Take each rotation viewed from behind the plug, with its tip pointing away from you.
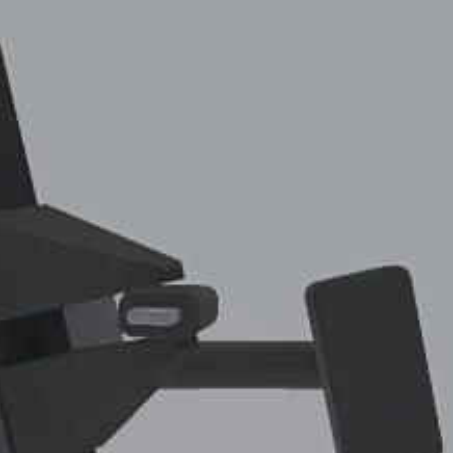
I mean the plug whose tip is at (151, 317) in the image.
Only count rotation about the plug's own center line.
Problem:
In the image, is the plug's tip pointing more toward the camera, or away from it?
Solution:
toward

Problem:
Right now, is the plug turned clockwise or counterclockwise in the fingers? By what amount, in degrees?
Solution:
counterclockwise, 14 degrees
